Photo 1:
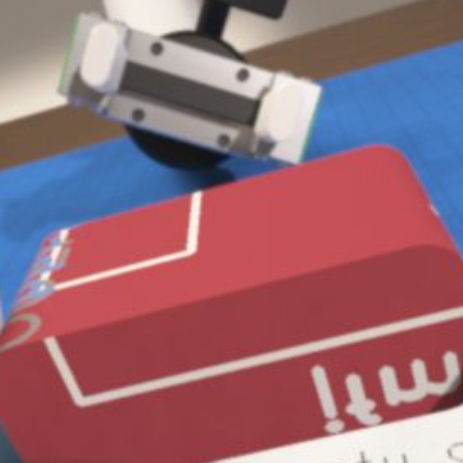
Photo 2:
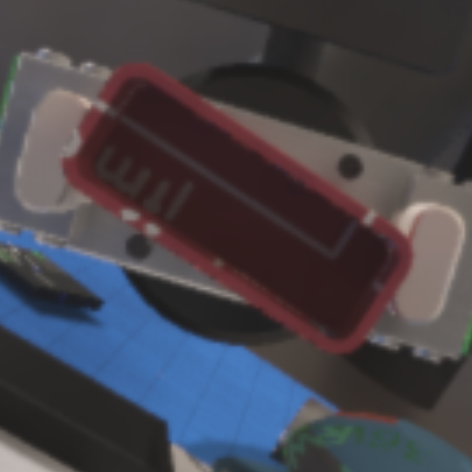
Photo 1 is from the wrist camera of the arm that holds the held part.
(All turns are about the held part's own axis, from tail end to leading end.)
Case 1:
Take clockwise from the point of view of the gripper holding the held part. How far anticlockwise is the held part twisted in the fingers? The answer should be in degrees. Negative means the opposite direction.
+16
